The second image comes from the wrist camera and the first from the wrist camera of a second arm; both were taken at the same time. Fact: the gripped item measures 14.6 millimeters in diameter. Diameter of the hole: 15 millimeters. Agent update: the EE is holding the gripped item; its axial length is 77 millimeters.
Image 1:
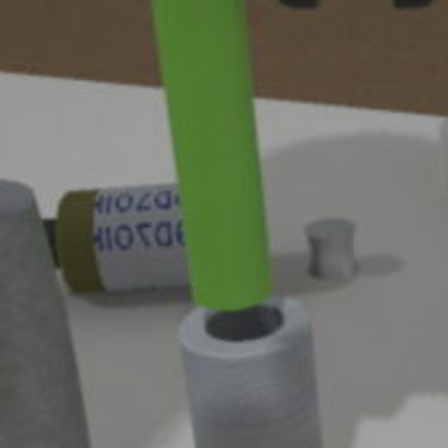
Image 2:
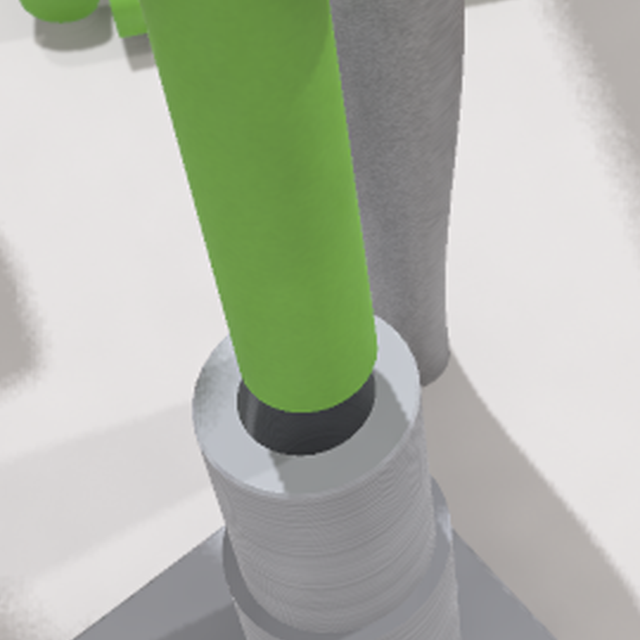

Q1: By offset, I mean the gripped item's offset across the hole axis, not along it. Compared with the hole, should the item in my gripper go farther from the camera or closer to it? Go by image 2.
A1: It should go closer to the camera.

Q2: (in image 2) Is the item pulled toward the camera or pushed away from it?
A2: pushed

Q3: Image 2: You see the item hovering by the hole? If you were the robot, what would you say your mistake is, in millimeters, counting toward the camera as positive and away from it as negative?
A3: -1.0 mm

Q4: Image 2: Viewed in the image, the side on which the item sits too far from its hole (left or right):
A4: Right
